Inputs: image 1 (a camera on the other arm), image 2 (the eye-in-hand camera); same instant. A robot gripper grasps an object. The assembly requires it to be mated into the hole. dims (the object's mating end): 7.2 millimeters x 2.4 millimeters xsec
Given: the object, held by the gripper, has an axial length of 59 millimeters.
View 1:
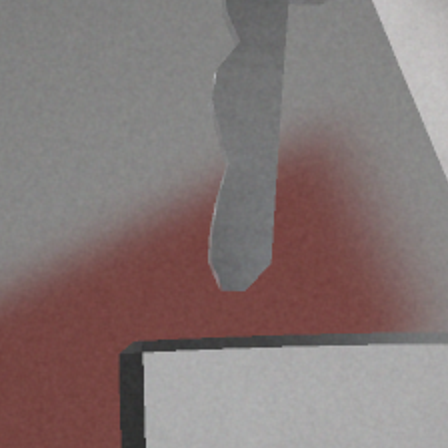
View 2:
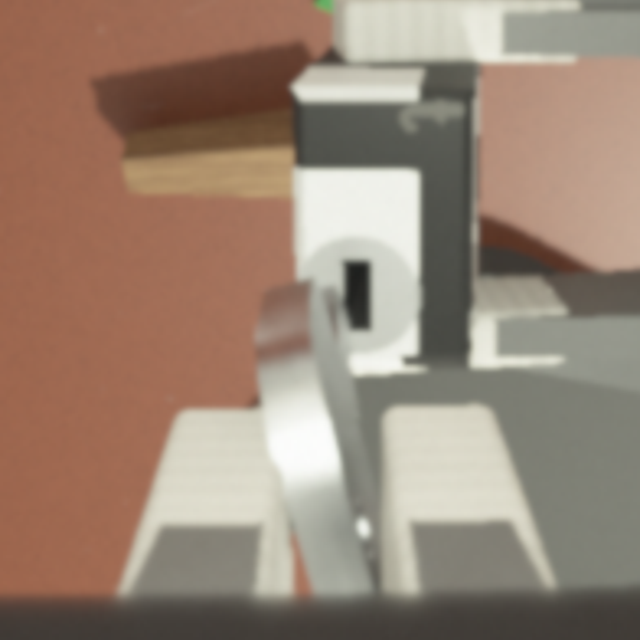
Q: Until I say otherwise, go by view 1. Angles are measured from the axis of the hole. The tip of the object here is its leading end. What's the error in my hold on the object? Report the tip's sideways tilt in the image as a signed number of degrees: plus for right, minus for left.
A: -4°
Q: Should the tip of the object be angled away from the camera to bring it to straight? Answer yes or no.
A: no
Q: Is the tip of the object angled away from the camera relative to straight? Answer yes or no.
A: yes
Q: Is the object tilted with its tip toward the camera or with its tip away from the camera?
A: It's tilted 8° with its tip away from the camera.
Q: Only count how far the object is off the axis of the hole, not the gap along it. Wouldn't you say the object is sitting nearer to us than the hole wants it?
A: No
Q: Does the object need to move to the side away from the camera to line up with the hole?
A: No
